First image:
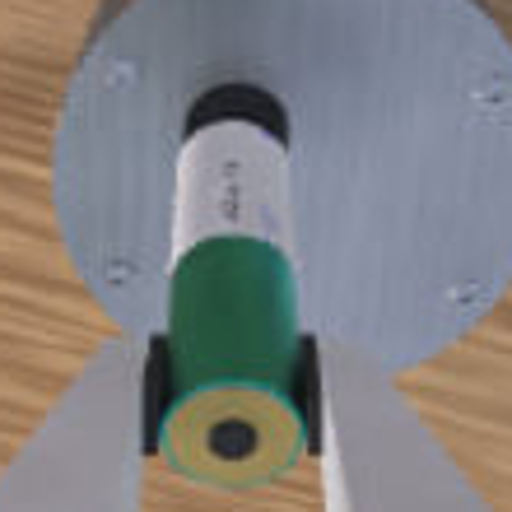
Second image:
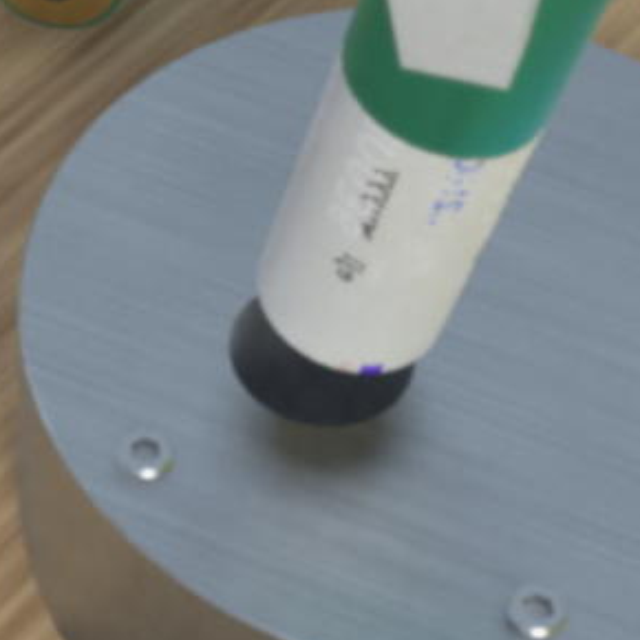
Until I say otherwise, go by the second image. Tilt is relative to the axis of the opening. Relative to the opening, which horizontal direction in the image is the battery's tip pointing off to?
Left
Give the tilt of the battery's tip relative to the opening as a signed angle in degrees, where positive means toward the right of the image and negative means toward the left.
-8°
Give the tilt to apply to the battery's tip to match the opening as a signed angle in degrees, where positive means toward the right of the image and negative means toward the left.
+8°
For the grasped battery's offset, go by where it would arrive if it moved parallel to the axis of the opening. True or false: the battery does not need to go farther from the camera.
False
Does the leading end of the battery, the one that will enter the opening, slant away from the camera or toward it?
away
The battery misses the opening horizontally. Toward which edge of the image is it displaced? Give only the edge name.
right
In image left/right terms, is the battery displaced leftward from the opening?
No
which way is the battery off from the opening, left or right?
right
